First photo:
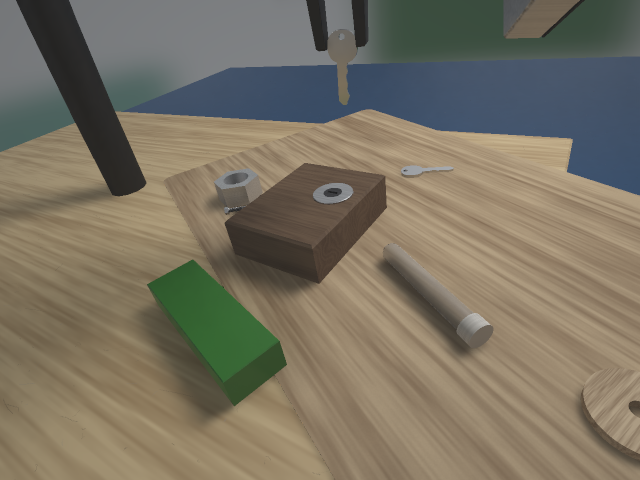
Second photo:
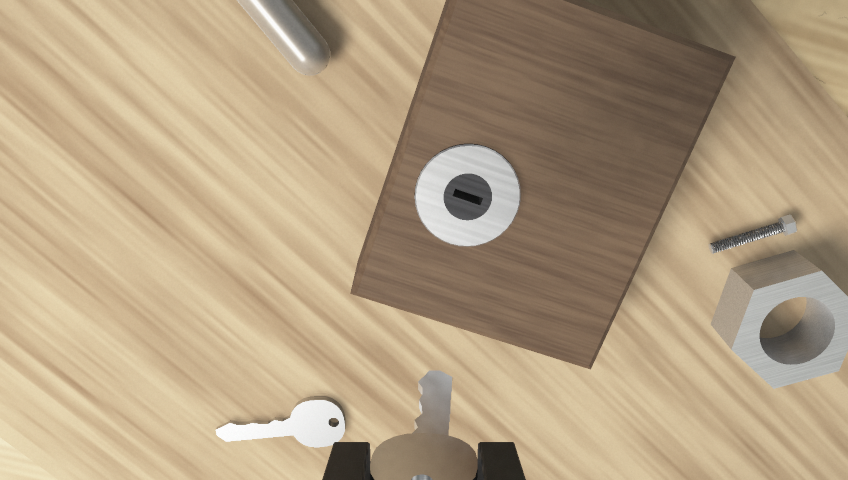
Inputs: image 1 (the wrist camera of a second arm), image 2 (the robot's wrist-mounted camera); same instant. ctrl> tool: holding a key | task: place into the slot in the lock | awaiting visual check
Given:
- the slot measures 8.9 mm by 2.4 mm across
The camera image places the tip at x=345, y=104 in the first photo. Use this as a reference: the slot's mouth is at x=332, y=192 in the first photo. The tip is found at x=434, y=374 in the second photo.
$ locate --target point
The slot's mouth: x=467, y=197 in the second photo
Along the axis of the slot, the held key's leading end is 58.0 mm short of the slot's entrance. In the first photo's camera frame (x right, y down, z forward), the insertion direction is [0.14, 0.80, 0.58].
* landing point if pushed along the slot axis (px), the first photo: x=352, y=175
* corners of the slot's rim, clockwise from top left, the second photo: x=455, y=188, x=483, y=198, x=480, y=205, x=452, y=196

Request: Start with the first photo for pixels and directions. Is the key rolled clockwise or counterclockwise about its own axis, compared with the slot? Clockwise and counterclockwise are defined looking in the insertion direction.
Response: counterclockwise

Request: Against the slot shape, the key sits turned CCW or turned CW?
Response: CCW
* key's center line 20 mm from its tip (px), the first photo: x=343, y=75
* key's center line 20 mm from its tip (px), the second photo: x=429, y=417
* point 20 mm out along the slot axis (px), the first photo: x=329, y=168

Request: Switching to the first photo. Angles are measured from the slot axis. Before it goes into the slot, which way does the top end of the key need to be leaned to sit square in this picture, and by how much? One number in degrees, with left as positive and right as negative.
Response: 3.3°

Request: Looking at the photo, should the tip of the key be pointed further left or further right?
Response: It should be pointed further right.
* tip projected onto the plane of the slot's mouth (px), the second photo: x=432, y=282

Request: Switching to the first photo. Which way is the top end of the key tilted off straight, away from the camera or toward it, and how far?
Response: Toward the camera, 2.3 degrees

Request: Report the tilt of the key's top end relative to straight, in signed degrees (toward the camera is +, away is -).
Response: +2.3°

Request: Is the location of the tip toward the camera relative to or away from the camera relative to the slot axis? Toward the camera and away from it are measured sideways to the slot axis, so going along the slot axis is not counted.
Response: away

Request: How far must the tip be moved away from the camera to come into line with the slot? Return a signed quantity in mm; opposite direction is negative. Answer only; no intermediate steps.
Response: -23.6
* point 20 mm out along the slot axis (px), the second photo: x=471, y=216

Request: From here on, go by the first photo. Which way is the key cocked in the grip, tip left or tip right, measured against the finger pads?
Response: left
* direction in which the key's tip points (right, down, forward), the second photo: [0.07, -0.30, 0.95]
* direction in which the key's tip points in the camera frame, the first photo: [0.09, 0.78, 0.61]

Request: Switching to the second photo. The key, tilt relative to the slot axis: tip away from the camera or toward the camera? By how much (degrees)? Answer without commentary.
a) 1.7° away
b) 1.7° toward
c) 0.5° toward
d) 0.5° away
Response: a

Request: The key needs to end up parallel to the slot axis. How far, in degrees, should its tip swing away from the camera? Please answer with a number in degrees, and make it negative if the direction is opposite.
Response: -1.7
